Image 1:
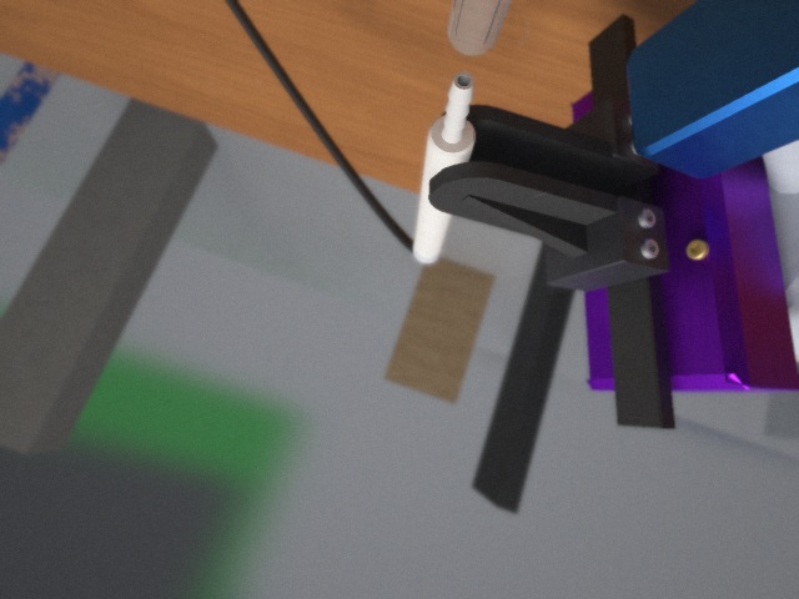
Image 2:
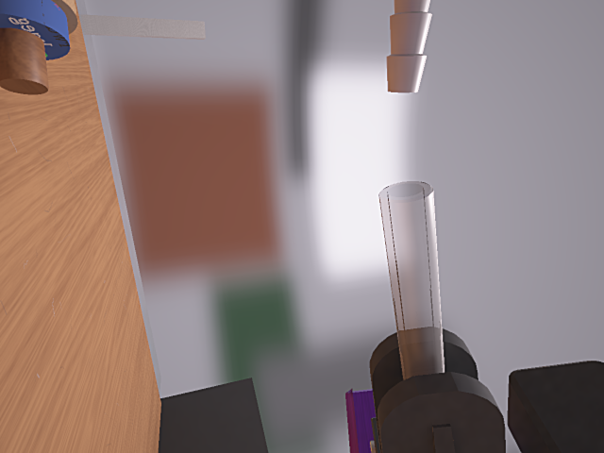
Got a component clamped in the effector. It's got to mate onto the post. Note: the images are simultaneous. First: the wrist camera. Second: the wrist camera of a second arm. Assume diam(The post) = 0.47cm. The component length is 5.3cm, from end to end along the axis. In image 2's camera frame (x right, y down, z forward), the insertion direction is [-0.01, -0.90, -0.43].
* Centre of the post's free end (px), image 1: (463, 80)
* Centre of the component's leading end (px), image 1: (472, 32)
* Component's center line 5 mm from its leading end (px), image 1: (478, 10)
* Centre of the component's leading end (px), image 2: (405, 190)
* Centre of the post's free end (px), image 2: (402, 91)
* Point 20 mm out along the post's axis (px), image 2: (387, 233)
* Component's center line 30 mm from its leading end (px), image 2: (420, 344)
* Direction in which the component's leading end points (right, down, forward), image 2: [-0.22, -0.88, -0.42]
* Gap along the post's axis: 13.3 mm
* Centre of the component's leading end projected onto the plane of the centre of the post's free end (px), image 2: (417, 90)
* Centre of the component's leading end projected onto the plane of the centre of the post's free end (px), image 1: (459, 90)
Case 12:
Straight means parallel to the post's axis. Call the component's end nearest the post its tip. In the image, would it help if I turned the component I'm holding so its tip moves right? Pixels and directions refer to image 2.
Yes
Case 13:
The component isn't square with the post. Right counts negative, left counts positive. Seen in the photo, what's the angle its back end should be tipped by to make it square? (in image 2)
11°
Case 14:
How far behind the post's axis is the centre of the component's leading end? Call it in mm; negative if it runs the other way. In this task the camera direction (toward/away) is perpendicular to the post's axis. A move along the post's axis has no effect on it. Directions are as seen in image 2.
1.2
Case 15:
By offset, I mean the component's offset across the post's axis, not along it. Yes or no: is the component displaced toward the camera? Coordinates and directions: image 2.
No
